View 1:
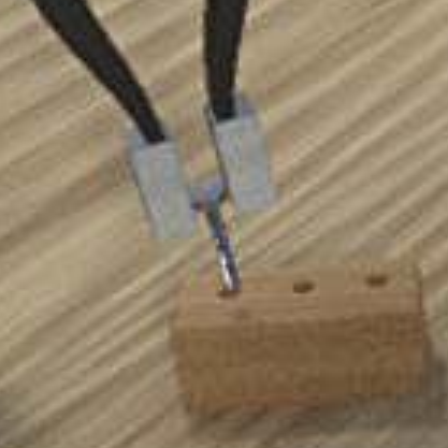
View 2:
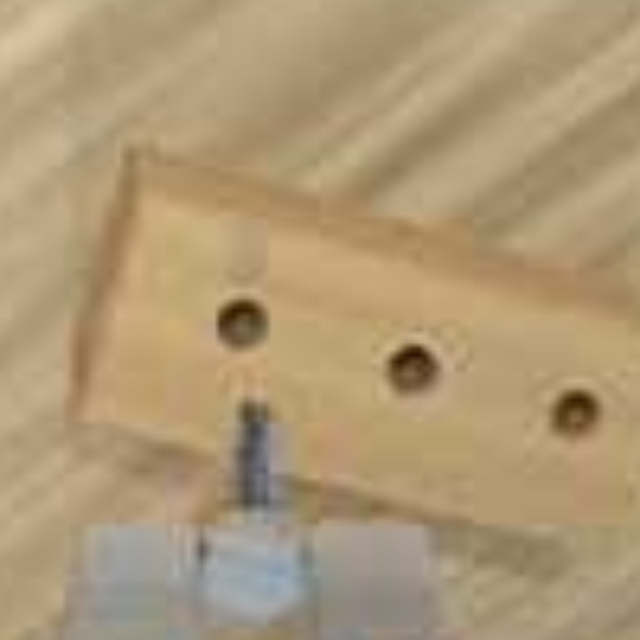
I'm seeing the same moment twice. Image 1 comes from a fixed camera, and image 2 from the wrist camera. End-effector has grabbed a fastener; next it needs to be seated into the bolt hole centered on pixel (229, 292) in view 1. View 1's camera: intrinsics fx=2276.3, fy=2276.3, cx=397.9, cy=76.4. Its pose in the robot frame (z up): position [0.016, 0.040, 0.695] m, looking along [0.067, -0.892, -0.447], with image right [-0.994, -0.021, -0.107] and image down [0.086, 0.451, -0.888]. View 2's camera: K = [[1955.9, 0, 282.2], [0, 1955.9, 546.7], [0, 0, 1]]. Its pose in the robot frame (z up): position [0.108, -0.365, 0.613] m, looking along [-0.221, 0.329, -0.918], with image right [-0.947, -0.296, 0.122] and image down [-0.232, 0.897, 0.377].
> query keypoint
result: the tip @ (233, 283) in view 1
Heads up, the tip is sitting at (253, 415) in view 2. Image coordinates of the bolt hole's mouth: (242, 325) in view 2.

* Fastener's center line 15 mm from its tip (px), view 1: (216, 223)
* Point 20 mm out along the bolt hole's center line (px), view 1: (214, 202)
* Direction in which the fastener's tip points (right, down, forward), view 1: [0.17, 0.79, 0.59]
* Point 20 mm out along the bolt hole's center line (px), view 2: (272, 404)
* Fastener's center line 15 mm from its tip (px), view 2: (252, 512)
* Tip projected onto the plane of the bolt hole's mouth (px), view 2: (246, 395)
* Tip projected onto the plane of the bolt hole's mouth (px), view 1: (237, 306)
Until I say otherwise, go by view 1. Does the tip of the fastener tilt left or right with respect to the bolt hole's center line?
Right
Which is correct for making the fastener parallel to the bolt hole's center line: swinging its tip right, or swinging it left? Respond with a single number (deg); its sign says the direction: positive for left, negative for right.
5
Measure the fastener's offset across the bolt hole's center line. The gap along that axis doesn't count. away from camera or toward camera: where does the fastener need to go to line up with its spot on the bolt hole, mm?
away from camera, 5.6 mm
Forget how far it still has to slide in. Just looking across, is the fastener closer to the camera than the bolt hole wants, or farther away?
closer
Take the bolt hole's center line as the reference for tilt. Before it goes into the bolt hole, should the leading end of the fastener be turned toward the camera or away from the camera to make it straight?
toward
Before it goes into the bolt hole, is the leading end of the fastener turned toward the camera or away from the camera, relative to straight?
away
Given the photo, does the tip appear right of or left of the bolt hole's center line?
Right
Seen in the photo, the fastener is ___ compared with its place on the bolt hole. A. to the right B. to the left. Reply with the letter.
A
